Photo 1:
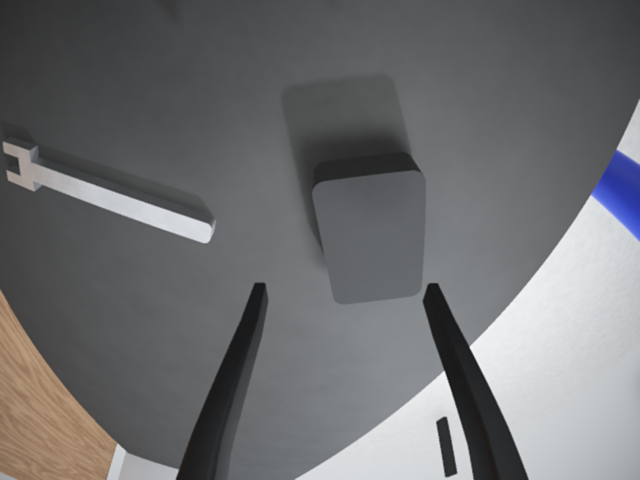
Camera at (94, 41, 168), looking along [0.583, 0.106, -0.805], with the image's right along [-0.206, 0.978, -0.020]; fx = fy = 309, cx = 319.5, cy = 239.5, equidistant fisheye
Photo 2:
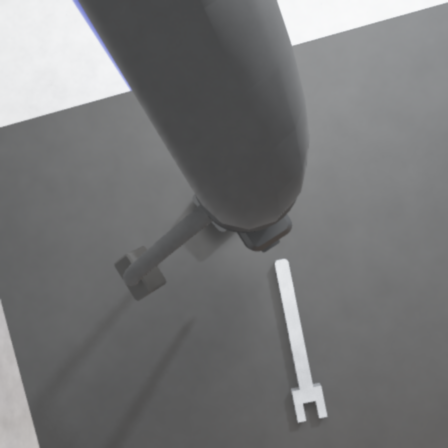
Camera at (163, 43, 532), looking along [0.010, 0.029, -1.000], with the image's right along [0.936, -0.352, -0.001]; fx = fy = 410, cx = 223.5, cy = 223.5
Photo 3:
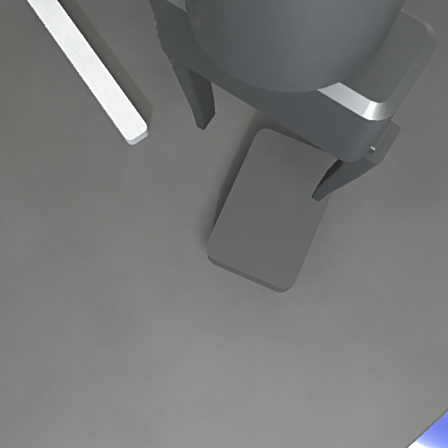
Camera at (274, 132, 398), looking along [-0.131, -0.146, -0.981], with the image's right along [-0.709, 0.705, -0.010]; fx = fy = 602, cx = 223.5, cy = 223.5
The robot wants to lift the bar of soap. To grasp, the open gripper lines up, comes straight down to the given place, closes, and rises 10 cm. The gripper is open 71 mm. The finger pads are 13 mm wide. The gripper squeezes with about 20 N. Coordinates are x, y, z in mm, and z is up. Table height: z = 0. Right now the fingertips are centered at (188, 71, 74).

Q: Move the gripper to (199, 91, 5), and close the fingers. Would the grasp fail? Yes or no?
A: No

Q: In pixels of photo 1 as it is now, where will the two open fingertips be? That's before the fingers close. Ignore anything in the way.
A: (312, 231) and (419, 232)

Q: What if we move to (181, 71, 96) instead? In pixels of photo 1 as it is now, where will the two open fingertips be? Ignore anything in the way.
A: (260, 322) and (444, 321)

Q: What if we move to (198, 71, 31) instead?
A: (276, 250) and (400, 251)

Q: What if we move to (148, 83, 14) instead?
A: (315, 161) and (443, 166)

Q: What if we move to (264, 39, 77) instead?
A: (206, 366) and (319, 373)
